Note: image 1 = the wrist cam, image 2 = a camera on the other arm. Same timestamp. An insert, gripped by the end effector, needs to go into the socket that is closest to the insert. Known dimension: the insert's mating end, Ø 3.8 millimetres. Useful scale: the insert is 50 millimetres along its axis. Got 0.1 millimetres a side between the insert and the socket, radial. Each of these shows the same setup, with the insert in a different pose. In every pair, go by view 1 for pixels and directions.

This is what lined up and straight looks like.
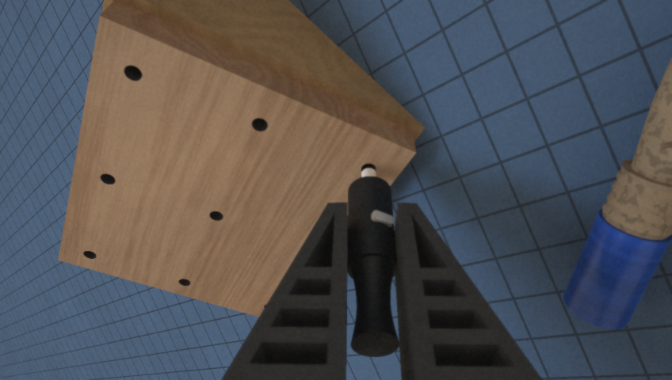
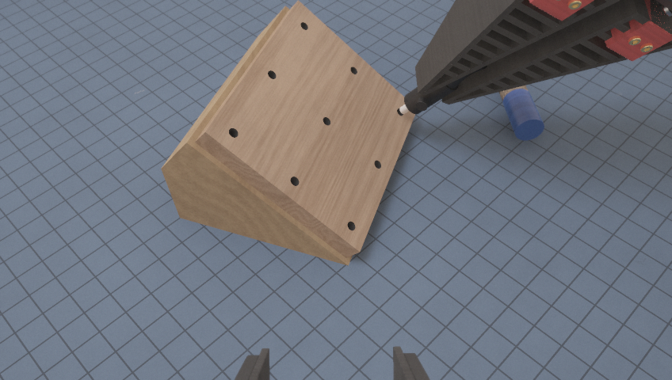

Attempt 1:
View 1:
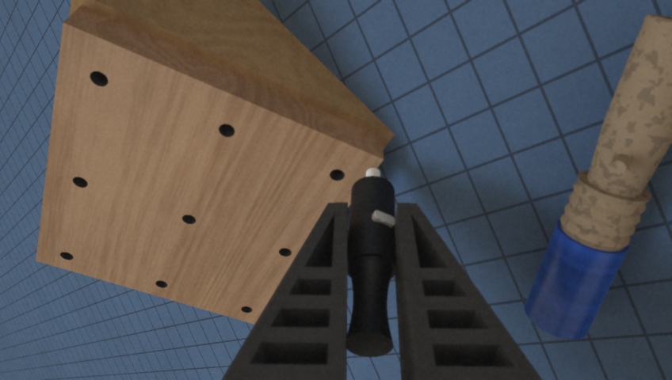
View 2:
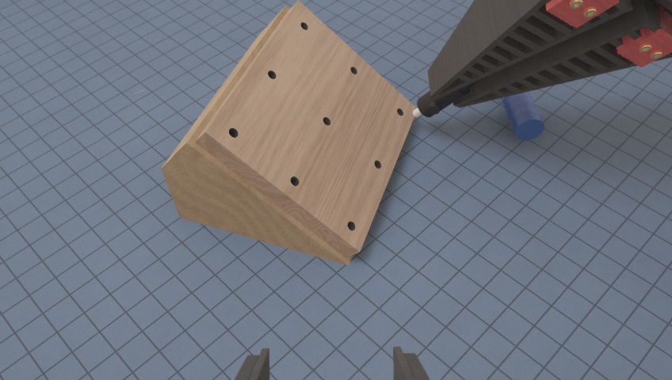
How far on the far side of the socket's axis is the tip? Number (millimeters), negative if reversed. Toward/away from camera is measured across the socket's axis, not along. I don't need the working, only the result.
-1.6
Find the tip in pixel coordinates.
[373, 172]
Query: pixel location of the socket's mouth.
[337, 175]
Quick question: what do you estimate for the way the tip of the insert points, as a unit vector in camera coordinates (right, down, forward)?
[0.07, -0.68, 0.73]

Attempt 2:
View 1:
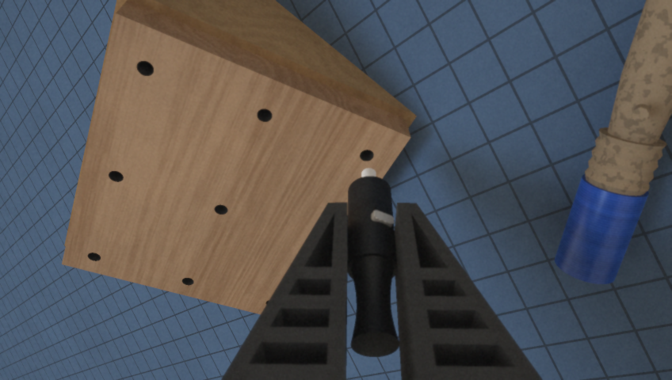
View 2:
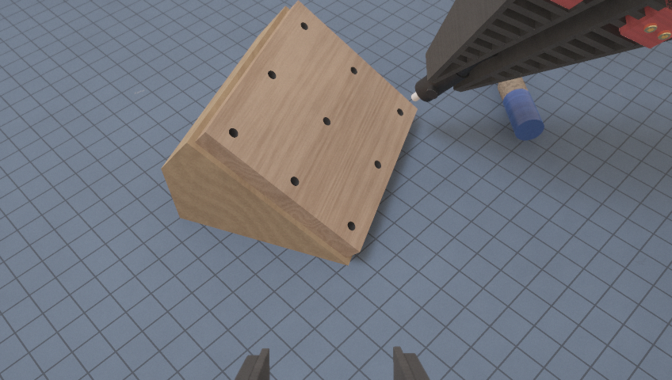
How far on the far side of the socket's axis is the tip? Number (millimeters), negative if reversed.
-2.1
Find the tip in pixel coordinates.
[368, 173]
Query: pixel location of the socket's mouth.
[366, 155]
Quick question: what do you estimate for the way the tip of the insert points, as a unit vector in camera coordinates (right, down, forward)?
[0.02, -0.68, 0.73]
